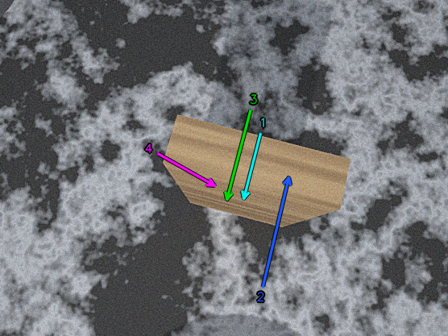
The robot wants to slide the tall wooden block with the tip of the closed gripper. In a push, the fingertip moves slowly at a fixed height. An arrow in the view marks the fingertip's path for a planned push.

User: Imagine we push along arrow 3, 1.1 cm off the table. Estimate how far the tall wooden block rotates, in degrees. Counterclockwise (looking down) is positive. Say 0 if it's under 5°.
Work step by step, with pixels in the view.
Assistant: The push goes from (250, 110) to (226, 199).
In the view, it goes mostly down.
The center of mass is at (245, 187). Projected to the push's height, it's at (240, 199).
The push's line passes left of the center of mass.
Pushing down, left of the center of mass, turns it counterclockwise.
Answer: 16
